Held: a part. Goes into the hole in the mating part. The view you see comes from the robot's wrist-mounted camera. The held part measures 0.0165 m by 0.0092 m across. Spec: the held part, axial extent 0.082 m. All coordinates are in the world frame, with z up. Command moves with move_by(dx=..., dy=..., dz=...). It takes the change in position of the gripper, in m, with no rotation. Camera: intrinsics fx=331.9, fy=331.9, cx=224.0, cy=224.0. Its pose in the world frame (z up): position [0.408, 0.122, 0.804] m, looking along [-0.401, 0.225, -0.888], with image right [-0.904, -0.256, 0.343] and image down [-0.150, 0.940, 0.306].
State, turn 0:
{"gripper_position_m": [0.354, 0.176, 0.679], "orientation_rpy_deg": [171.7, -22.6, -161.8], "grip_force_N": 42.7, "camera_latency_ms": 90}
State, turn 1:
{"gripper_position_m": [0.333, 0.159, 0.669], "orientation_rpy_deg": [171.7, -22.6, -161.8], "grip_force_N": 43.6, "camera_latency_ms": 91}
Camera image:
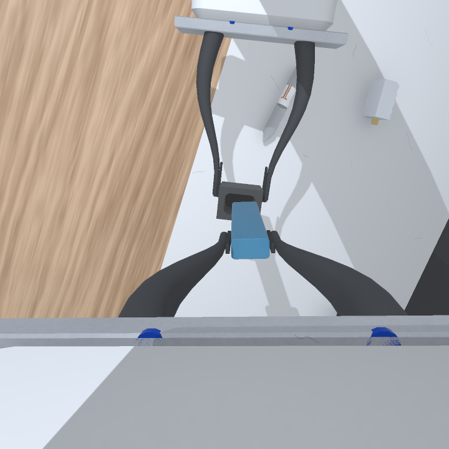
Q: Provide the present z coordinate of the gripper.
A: 0.669
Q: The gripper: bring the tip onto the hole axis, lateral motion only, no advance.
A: move_by(dx=0.003, dy=0.001, dz=-0.001)
